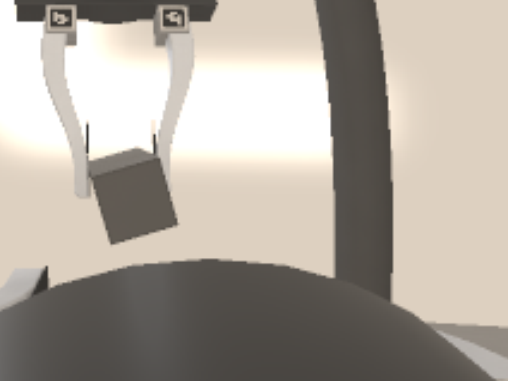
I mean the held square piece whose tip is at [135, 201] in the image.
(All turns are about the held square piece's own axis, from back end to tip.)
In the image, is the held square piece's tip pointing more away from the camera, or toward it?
toward

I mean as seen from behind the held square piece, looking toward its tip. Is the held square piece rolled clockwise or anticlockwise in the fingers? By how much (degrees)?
clockwise, 16°

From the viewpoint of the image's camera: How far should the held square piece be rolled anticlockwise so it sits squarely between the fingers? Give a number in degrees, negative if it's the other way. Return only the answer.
-16

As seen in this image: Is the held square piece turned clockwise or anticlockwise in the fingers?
anticlockwise
